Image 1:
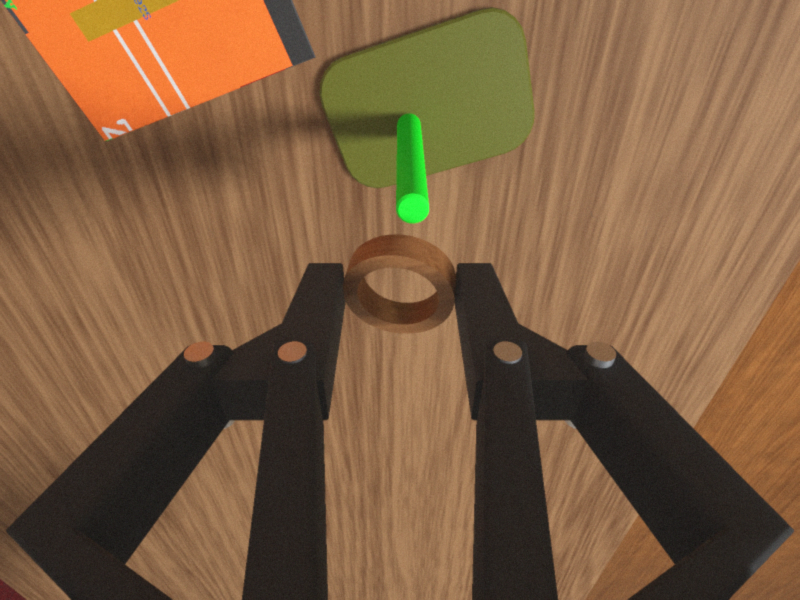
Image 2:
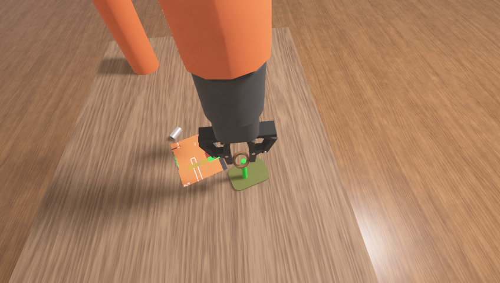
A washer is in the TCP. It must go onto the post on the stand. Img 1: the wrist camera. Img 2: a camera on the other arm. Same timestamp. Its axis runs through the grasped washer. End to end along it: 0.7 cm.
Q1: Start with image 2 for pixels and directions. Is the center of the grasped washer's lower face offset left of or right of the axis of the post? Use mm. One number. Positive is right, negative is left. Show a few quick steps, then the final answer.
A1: Leading end at (241, 160), post at (243, 160)
Gap along the axis ≈ 16.9 mm
Pushed straight on, it lands at (242, 165)
Its miss has a component of 1.8 px left
Scale that way ≈ 0.66 px/mm
Offset = 1.8 / 0.66 = 2.7 mm
Answer: -2.7
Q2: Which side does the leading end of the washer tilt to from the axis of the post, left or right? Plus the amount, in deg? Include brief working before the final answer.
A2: Leading end at (241, 160)
10 mm back along its center line: (240, 158)
If it were straight, that would be at (240, 157)
The difference has a component of 1.0 px left
At about 0.72 px/mm, that's 1.0 / 0.72 = 1.4 mm
Its back end leans asin(1.4 / 10) = 8° that way, so its leading end points right
Answer: Right, 8°
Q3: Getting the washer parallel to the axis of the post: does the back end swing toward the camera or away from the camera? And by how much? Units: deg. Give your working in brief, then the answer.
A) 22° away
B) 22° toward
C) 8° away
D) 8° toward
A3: Leading end at (241, 160)
10 mm back along its center line: (240, 158)
If it were straight, that would be at (240, 157)
The difference has a component of 0.9 px toward the camera
At about 0.64 px/mm, that's 0.9 / 0.64 = 1.4 mm
Its back end leans asin(1.4 / 10) = 8° that way, so its leading end points away from the camera
Answer: C
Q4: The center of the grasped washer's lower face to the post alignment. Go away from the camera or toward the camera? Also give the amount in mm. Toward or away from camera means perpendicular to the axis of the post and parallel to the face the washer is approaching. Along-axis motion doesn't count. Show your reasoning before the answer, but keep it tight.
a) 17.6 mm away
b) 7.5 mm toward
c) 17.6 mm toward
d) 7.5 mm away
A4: Image 2: leading end at (241, 160), post at (243, 160)
Image 1: leading end at (402, 275), post at (412, 210)
Let g be the gap along the axis, d the offset away from image 2's camera, and s the offset to the right in image 2
s ≈ -2.8 mm
In image 2 it looks 0.9 mm out along the axis: 0.45 g + 0.89 d + 0.01 s = 0.9
In image 1 it looks 14.4 mm out along the axis: 0.47 g - 0.88 d + 0.03 s = 14.4
Solving: g = 16.8 mm, d = -7.5 mm
Answer: d
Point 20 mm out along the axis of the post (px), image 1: (414, 255)
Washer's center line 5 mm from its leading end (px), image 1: (399, 291)
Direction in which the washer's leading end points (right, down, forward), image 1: [0.14, -0.73, 0.67]
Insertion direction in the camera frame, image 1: [0.00, -0.62, 0.78]
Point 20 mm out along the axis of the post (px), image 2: (242, 154)
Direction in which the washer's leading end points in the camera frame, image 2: [0.14, 0.38, 0.91]
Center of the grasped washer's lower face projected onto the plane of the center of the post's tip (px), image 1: (401, 237)
